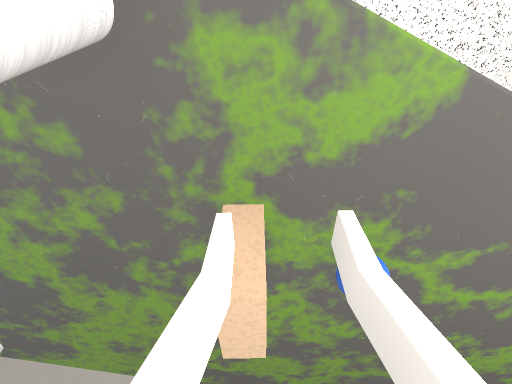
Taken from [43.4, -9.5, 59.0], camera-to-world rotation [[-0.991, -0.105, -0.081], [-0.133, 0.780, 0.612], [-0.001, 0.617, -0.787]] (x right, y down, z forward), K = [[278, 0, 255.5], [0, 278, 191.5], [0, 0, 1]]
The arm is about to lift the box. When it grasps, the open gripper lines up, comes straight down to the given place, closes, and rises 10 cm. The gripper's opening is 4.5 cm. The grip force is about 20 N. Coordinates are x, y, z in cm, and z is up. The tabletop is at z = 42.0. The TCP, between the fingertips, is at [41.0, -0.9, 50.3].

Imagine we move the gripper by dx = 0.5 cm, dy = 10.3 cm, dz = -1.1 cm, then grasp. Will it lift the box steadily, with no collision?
Yes

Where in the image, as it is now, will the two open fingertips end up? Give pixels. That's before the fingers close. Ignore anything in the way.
[215, 320] and [279, 319]

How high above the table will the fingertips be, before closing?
7.2 cm
